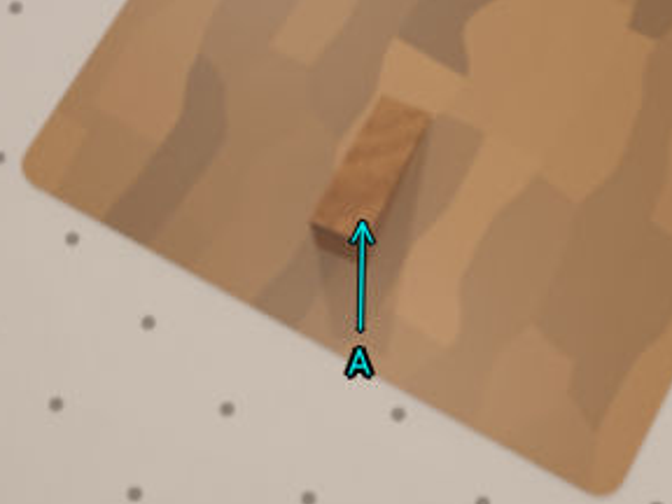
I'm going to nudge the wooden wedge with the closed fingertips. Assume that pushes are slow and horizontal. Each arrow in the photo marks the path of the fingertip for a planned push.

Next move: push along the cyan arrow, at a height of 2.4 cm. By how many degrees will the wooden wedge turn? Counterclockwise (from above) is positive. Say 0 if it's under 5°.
0
